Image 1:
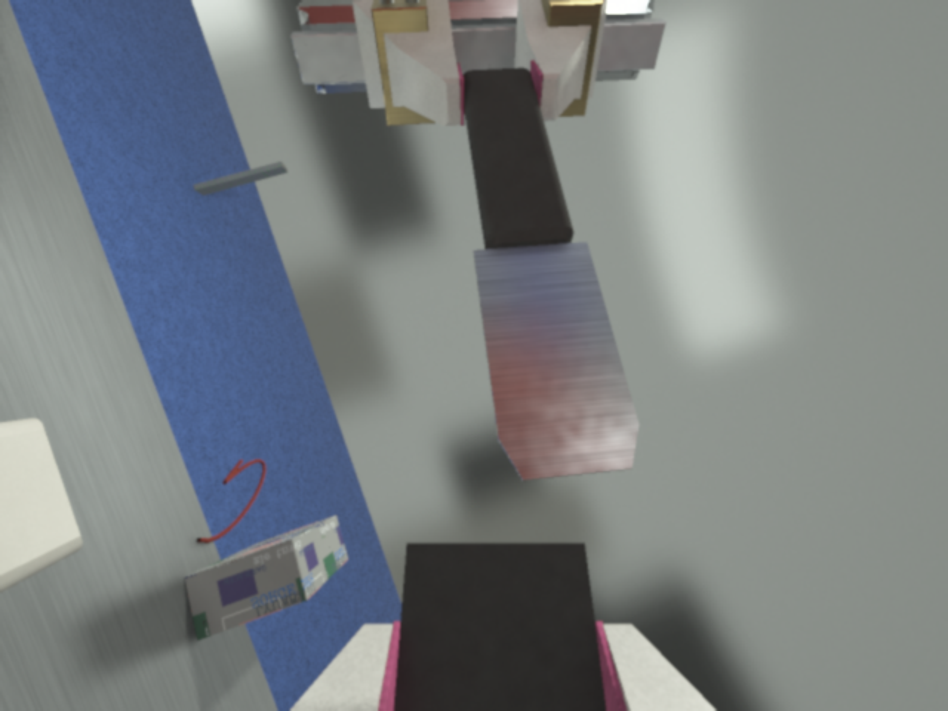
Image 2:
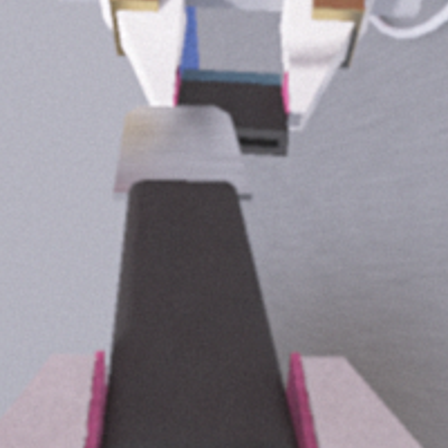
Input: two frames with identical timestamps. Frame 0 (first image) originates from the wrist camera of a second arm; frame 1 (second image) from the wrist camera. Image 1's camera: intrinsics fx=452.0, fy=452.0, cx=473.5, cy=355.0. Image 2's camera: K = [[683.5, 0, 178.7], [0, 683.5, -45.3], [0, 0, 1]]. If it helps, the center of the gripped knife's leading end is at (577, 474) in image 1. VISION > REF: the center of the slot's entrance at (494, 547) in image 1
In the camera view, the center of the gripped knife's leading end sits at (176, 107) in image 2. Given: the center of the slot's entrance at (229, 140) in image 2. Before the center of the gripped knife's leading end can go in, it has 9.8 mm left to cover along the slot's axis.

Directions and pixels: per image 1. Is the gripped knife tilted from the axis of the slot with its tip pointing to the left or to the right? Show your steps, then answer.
Tip at (577, 474)
50 mm back along its center line: (532, 259)
If it were straight, that would be at (551, 275)
The difference has a component of 18.8 px to the left
At about 4.23 px/mm, that's 18.8 / 4.23 = 4.4 mm
Its rear end leans asin(4.4 / 50) = 5° that way, so its tip points to the right
Answer: right

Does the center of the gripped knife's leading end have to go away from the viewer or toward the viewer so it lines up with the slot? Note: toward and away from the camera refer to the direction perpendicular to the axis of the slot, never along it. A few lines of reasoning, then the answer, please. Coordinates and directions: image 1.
Image 1: tip at (577, 474), slot at (494, 547)
Image 2: tip at (176, 107), slot at (229, 140)
Let g be the gap along the axis, d the offset away from image 1's camera, and s the offset to the right in image 1
s ≈ 16.5 mm
In image 1 it looks 12.2 mm out along the axis: 0.98 g - 0.19 d + 0.02 s = 12.2
In image 2 it looks -8.2 mm out along the axis: 0.47 g + 0.87 d - 0.13 s = -8.2
Solving: g = 9.7 mm, d = -12.2 mm
Answer: away

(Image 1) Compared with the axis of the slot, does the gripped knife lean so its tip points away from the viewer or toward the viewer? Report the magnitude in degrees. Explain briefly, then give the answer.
Tip at (577, 474)
50 mm back along its center line: (532, 259)
If it were straight, that would be at (551, 275)
The difference has a component of 19.9 px toward the viewer
At about 2.99 px/mm, that's 19.9 / 2.99 = 6.7 mm
Its rear end leans asin(6.7 / 50) = 8° that way, so its tip points away from the viewer
Answer: 8° away

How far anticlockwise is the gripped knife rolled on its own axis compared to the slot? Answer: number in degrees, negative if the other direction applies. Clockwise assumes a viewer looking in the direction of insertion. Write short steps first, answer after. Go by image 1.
Across its tip, its midline runs from (523, 480) to (630, 468)
Matched to the slot, that would run from (523, 480) to (630, 468)
So it's rolled about 0°
Answer: 0

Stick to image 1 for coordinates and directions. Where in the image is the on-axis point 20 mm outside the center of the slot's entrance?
(492, 451)

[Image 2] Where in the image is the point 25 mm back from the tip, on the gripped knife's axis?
(179, 141)

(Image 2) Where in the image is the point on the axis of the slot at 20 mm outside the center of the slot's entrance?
(228, 177)

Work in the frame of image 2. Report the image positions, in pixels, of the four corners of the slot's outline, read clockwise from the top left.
(180, 133), (279, 139), (279, 148), (180, 142)

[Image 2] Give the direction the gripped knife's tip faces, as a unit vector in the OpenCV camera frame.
[-0.02, -0.11, 0.99]

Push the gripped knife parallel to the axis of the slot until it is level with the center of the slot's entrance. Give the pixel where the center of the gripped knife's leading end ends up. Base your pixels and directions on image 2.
(179, 92)

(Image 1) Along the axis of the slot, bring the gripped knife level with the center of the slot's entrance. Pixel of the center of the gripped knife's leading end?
(584, 530)

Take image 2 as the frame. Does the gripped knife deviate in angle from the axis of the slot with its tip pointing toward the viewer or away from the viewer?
away

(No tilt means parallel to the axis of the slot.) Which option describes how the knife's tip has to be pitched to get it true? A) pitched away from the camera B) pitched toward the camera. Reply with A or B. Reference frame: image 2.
B
